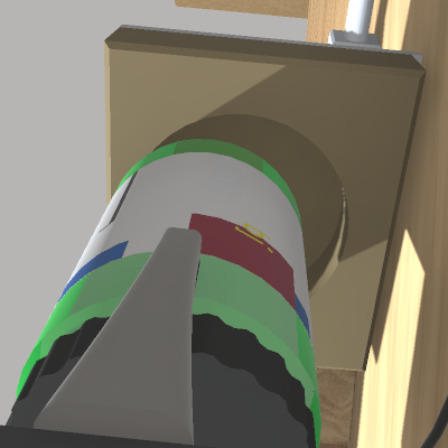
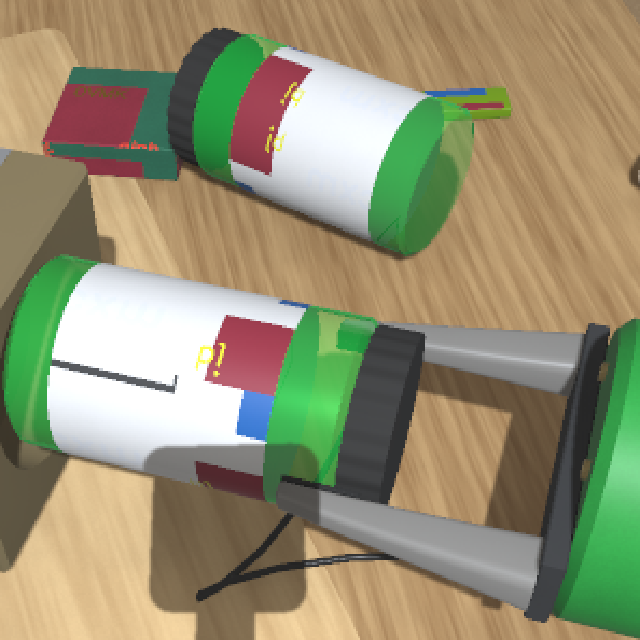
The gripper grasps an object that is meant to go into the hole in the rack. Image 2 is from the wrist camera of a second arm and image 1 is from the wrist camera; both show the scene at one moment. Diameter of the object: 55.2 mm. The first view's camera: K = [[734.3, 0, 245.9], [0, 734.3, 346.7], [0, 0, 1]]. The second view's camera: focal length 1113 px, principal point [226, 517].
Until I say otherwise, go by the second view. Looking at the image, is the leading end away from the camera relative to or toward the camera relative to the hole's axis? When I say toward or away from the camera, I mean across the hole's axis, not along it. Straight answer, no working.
Toward
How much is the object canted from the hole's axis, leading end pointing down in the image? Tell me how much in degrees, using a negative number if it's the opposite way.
0
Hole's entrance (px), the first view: [237, 226]
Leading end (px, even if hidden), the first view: [205, 233]
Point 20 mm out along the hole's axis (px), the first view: [235, 254]
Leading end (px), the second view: [44, 350]
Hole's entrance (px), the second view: [46, 365]
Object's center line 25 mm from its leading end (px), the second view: [124, 367]
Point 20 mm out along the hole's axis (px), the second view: [108, 379]
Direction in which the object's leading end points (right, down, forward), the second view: [-0.95, -0.24, 0.21]
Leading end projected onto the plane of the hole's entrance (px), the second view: [38, 348]
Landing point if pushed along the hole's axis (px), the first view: [206, 230]
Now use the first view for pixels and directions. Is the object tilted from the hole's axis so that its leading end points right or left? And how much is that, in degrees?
0 deg
